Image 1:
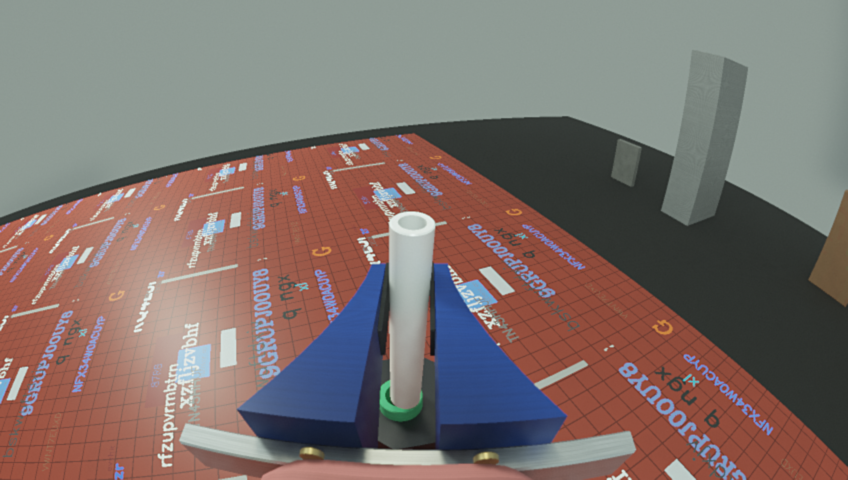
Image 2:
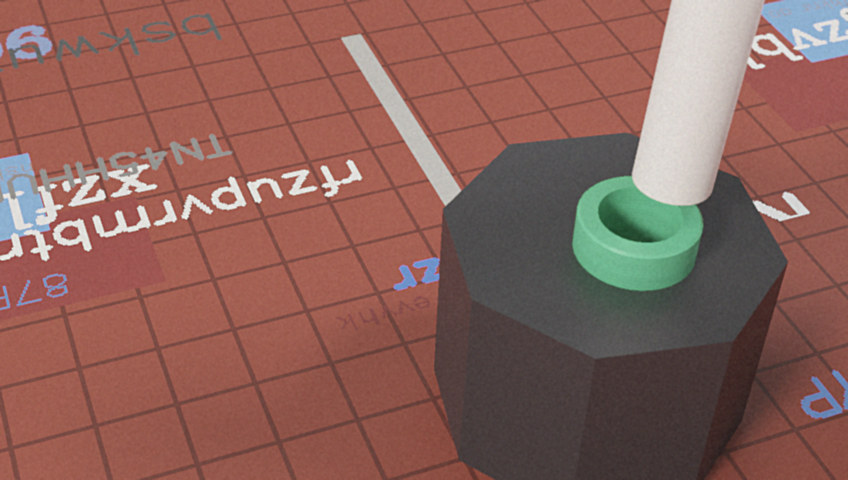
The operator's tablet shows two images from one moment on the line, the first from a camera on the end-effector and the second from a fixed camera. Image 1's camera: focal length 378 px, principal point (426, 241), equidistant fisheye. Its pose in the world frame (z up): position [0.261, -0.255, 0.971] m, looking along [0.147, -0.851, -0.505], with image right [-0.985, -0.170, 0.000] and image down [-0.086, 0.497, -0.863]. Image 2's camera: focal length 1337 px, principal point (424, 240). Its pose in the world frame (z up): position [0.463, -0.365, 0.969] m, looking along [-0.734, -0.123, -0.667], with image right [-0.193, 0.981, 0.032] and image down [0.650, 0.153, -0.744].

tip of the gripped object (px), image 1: (405, 396)
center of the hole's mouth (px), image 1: (400, 394)
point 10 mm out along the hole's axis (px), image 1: (399, 381)
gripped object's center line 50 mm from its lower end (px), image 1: (408, 319)
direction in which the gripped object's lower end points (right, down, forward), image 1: [-0.06, 0.83, 0.55]
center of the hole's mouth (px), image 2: (640, 214)
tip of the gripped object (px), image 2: (672, 180)
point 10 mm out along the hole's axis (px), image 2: (649, 167)
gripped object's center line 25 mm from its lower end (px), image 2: (705, 48)
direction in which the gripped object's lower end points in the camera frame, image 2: [-0.09, 0.78, 0.62]
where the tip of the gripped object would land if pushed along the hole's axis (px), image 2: (667, 204)
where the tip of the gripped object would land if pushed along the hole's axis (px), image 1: (405, 403)

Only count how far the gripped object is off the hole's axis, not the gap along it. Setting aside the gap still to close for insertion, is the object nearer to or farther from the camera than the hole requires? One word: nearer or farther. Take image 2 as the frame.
farther

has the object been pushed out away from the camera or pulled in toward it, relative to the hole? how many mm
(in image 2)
pushed out away from the camera, 3.9 mm

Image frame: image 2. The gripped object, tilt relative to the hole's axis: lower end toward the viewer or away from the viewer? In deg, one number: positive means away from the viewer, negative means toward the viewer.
-4

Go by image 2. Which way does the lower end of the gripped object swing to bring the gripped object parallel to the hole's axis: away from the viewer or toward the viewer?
away

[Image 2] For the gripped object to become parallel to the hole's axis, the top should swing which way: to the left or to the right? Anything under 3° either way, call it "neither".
neither

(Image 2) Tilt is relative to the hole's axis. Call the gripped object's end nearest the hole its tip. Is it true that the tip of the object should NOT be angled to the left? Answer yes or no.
yes

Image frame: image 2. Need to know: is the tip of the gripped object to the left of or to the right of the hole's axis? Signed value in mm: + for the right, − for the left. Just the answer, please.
4.1

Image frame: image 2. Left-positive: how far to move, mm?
4.1 mm

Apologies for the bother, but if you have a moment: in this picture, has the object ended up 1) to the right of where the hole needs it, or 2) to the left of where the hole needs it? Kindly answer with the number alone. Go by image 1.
1
